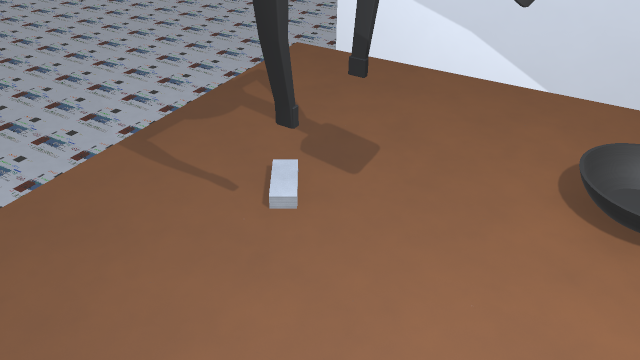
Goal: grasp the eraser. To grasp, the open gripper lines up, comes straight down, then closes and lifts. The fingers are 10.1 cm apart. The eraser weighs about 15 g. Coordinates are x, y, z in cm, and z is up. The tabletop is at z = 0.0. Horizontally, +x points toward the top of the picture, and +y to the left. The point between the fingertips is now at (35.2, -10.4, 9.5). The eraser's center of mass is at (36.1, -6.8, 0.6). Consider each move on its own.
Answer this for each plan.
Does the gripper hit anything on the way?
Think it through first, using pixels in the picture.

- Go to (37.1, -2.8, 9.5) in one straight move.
Path of the gripper's tip: (325, 97) to (233, 86)
Height above the table: 9.5 cm to 9.5 cm
Nothing is in the way.
Answer: No.

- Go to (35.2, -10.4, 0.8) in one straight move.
Path of the gripper's tip: (325, 97) to (324, 186)
Height above the table: 9.5 cm to 0.8 cm
Nothing is in the way.
Answer: No.

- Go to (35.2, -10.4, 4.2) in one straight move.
Path of the gripper's tip: (325, 97) to (324, 154)
Height above the table: 9.5 cm to 4.2 cm
Nothing is in the way.
Answer: No.
